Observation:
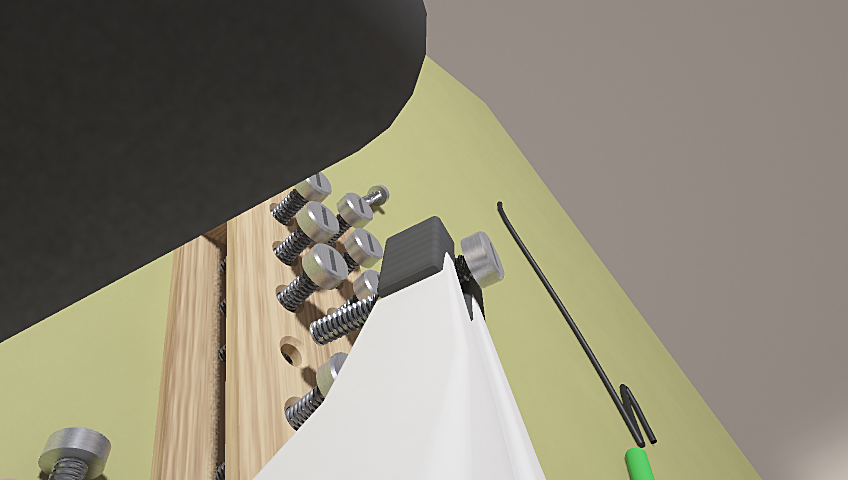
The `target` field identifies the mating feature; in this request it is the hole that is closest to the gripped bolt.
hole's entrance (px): [295, 352]
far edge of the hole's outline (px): [301, 346]
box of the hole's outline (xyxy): [284, 340, 305, 363]
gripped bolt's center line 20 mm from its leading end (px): [392, 300]
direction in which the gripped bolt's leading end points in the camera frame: [-0.88, 0.42, 0.25]
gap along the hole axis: 10.0 mm
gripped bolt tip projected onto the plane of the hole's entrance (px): [288, 358]
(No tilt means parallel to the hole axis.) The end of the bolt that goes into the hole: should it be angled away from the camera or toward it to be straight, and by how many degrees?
Away from the camera, 5.5°
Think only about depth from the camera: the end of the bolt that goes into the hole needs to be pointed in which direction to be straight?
Away from the camera
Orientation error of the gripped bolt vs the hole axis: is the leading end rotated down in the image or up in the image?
up
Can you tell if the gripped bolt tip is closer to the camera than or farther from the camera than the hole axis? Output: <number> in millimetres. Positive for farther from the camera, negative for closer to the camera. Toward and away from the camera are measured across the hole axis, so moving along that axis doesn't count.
-3.3
